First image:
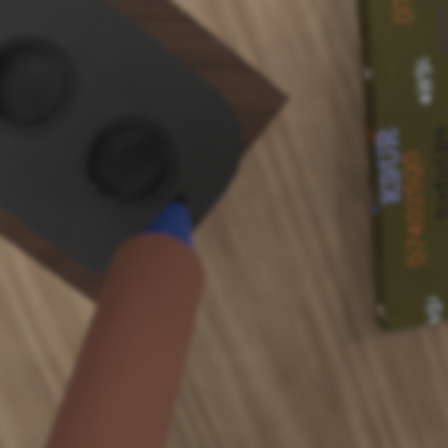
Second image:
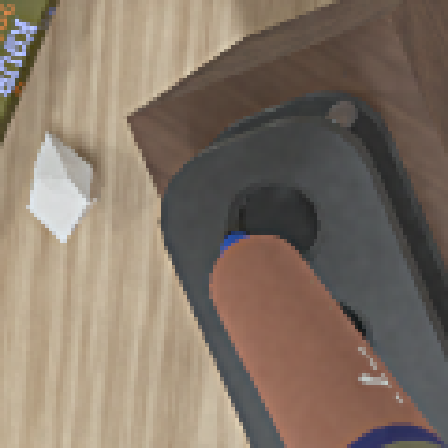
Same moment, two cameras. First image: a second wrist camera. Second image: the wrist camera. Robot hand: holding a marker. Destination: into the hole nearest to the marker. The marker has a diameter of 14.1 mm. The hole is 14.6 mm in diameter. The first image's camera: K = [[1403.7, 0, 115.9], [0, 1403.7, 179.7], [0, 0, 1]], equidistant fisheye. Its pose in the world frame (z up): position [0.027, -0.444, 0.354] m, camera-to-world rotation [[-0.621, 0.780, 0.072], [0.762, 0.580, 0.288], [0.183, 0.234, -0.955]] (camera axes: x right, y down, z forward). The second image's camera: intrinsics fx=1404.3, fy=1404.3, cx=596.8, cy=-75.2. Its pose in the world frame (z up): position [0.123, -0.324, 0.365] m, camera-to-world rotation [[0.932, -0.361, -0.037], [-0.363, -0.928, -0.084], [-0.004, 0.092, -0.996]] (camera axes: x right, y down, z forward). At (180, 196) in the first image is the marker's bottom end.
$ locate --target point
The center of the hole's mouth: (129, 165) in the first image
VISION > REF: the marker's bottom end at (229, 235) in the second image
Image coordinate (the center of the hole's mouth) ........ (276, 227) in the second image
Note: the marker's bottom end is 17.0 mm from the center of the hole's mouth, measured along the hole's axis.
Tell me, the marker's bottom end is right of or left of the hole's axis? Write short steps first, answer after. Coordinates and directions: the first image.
Leading end at (180, 196), hole at (129, 165)
Gap along the axis ≈ 17.0 mm
Pushed straight in, it lands at (158, 173)
Its miss has a component of 29.3 px right
Scale that way ≈ 5.62 px/mm
Offset = 29.3 / 5.62 = 5.2 mm
=> right

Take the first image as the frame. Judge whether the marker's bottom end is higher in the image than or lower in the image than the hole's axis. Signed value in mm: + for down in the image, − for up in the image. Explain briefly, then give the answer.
Leading end at (180, 196), hole at (129, 165)
Gap along the axis ≈ 17.0 mm
Pushed straight in, it lands at (158, 173)
Its miss has a component of 8.8 px down in the image
Scale that way ≈ 5.58 px/mm
Offset = 8.8 / 5.58 = 1.6 mm
=> +1.6

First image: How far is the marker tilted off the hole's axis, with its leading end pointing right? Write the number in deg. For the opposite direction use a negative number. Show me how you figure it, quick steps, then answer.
Leading end at (180, 196)
50 mm back along its center line: (130, 366)
If it were straight, that would be at (267, 291)
The difference has a component of 128.7 px left
At about 7.41 px/mm, that's 128.7 / 7.41 = 17.4 mm
Its back end leans asin(17.4 / 50) = 20° that way, so its leading end points right
=> +20

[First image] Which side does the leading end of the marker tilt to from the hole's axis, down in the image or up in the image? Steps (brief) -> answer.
Leading end at (180, 196)
50 mm back along its center line: (130, 366)
If it were straight, that would be at (267, 291)
The difference has a component of 78.1 px down in the image
At about 7.15 px/mm, that's 78.1 / 7.15 = 10.9 mm
Its back end leans asin(10.9 / 50) = 13° that way, so its leading end points up in the image
=> up
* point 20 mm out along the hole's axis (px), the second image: (247, 264)
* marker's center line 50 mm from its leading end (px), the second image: (291, 334)
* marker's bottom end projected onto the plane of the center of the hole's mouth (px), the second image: (254, 205)

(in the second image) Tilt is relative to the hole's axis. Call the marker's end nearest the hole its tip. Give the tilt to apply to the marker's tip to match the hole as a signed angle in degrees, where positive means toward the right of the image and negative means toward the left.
+24°

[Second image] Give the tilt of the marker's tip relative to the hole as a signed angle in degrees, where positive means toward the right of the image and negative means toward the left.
-24°
